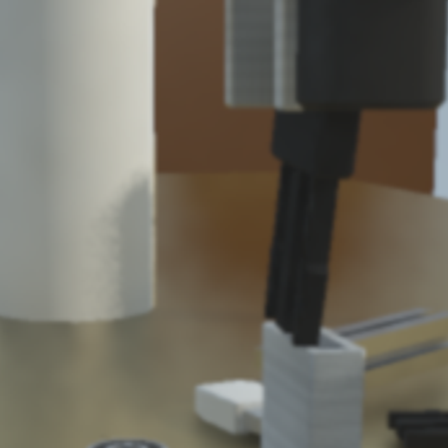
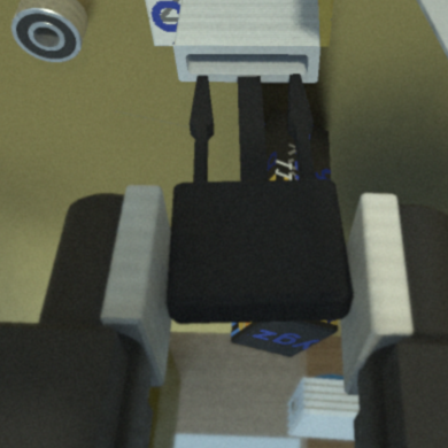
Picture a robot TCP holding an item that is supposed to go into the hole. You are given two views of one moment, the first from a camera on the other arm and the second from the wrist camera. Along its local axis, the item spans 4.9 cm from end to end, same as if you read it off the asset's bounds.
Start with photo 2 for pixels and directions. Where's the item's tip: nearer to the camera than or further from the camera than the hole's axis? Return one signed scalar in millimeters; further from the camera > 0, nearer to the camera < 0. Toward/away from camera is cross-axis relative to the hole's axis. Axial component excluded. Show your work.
Photo 2: tip at (248, 83), hole at (247, 64)
Photo 1: tip at (290, 331), hole at (311, 335)
Let g be the gap along the axis, d the offset away from photo 2's camera, and s the offset to the right in photo 2
s ≈ 0.6 mm
In photo 2 it looks 3.5 mm out along the axis: 0.68 g + 0.73 d = 3.5
In photo 1 it looks 0.7 mm out along the axis: 0.98 g - 0.05 d - 0.18 s = 0.7
Solving: g = 1.0 mm, d = 3.8 mm
Answer: 3.8
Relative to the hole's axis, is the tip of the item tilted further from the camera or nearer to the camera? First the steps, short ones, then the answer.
Tip at (248, 83)
30 mm back along its center line: (255, 205)
If it were straight, that would be at (241, 213)
The difference has a component of 8.6 px nearer to the camera
At about 3.42 px/mm, that's 8.6 / 3.42 = 2.5 mm
Its rear end leans asin(2.5 / 30) = 5° that way, so its tip points further from the camera
Answer: Further
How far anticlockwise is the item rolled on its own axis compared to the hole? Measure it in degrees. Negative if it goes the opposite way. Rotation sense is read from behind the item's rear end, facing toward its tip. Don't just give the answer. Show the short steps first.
Across its tip, its midline runs from (197, 84) to (300, 82)
Matched to the hole, that would run from (197, 85) to (300, 80)
So it's rolled about 2° clockwise
Answer: -2
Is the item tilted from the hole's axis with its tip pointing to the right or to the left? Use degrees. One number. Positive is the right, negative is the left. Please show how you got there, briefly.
Tip at (248, 83)
30 mm back along its center line: (255, 205)
If it were straight, that would be at (241, 213)
The difference has a component of 13.3 px to the right
At about 6.19 px/mm, that's 13.3 / 6.19 = 2.1 mm
Its rear end leans asin(2.1 / 30) = 4° that way, so its tip points to the left
Answer: -4
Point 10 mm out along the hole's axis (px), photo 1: (312, 276)
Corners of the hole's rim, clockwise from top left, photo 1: (276, 324), (304, 323), (349, 348), (319, 350)
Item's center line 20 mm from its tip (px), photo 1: (304, 212)
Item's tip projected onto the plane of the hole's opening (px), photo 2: (249, 79)
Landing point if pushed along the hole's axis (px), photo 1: (290, 337)
